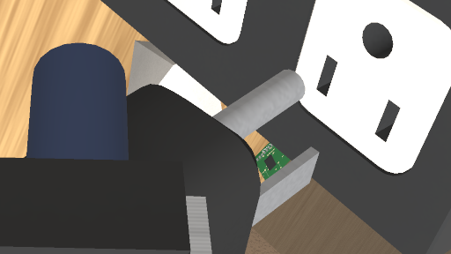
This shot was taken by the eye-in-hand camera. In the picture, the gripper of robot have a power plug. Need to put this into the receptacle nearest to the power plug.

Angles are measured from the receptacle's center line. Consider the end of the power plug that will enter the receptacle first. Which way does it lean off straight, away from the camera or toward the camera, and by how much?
Away from the camera, 4°
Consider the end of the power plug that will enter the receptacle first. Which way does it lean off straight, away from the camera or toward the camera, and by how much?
Away from the camera, 4°
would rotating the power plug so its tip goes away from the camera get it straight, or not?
no
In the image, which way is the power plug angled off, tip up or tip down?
Tip up
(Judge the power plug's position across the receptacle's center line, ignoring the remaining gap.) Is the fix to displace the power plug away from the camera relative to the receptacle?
No
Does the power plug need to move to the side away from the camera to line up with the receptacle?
No
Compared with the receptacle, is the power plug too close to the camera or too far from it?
Too far
